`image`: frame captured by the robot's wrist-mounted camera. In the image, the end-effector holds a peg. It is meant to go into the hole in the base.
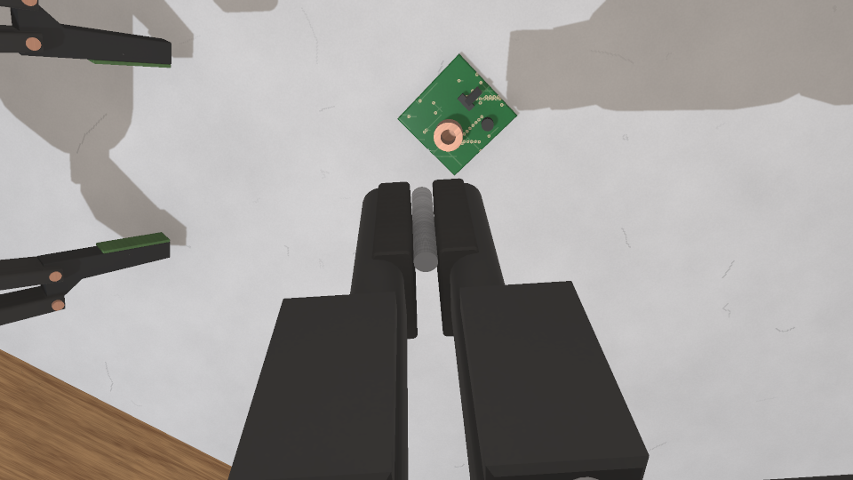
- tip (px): (421, 195)
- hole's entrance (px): (448, 137)
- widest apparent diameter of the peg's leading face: 20 px
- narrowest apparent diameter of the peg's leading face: 18 px
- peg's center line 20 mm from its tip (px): (423, 229)
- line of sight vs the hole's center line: 12°
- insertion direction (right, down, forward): [0.08, -0.38, 0.92]
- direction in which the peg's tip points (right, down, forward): [-0.04, -0.53, 0.84]
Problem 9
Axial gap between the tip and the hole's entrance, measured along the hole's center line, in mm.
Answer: Can't tell exactly when looking along the axis: probably 54 to 79 mm. A side view would help.
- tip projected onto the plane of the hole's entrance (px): (436, 144)
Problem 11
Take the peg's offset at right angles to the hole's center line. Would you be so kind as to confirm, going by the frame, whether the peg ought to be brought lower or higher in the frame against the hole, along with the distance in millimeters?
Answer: Higher, 3.3 mm
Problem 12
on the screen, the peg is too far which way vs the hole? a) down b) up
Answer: a
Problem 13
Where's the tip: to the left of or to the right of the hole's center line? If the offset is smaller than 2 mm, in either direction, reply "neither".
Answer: left
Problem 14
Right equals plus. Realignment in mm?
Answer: 5.0 mm
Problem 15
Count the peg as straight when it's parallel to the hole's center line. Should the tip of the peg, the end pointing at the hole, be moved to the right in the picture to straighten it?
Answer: Yes
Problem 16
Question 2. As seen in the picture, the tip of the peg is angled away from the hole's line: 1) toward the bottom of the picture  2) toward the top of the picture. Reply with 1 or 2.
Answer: 2
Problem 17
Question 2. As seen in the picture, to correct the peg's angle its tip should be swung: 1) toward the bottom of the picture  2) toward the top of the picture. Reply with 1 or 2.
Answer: 1
